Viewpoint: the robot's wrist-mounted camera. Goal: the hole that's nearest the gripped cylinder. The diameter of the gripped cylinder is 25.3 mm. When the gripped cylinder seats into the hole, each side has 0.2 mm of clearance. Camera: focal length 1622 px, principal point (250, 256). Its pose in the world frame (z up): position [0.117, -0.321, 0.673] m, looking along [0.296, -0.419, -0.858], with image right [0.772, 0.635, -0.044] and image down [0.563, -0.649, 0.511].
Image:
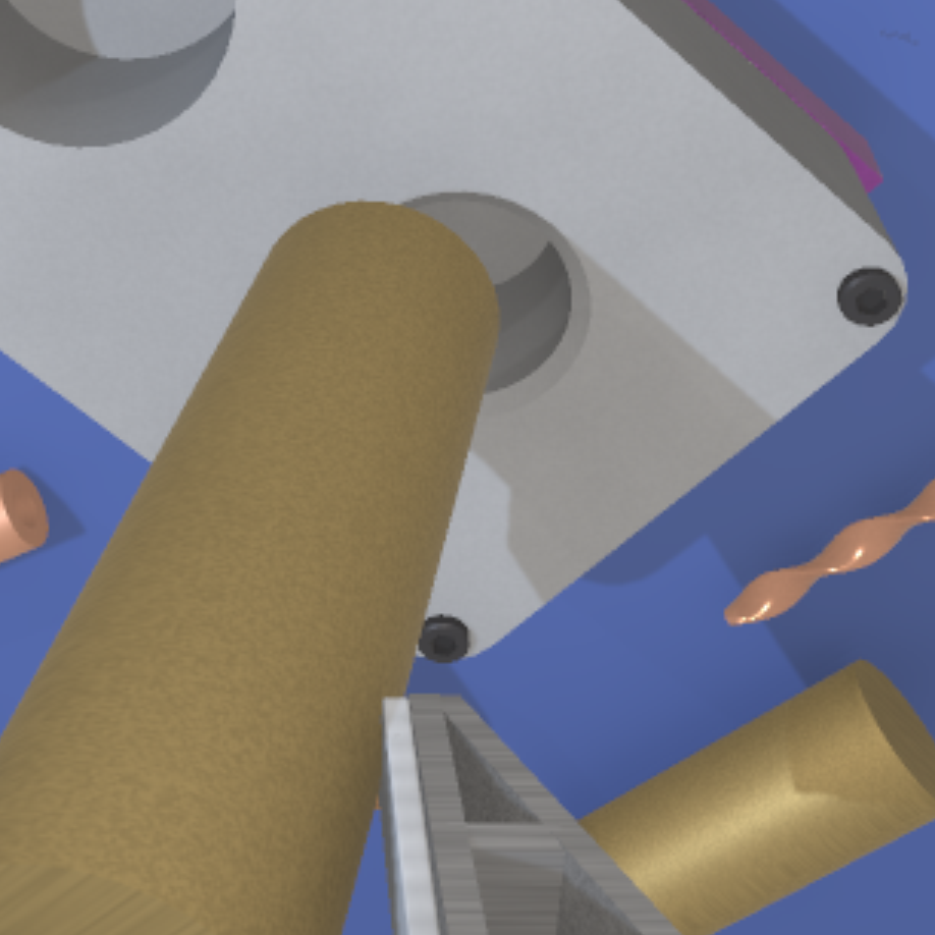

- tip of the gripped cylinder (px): (376, 311)
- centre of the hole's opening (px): (458, 309)
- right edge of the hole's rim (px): (572, 315)
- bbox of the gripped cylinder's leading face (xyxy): [258, 201, 498, 415]
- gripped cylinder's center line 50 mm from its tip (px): (249, 626)
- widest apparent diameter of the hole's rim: 227 px
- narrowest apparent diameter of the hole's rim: 196 px
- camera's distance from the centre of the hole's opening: 18.6 cm
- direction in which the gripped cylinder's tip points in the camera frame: [0.26, -0.45, 0.85]
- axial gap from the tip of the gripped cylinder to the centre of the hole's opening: 16.2 mm
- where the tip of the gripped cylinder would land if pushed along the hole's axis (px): (383, 241)
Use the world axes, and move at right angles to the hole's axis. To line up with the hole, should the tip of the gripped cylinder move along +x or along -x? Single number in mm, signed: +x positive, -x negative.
12.0
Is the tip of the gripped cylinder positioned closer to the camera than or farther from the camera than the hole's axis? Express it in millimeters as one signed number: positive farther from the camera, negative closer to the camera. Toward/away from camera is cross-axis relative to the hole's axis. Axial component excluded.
-8.3
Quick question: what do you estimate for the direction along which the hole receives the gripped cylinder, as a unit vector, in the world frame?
[0.09, 0.00, -1.00]
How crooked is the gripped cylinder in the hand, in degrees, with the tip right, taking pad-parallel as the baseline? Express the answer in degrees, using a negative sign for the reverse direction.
15
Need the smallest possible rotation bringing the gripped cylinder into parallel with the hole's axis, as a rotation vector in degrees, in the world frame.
[-6, 6, -1]
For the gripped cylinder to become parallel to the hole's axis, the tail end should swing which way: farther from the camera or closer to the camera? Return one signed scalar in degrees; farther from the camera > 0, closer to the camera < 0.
0
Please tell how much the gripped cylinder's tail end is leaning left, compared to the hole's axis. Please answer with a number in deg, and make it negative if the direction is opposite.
9
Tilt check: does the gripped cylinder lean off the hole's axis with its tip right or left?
right
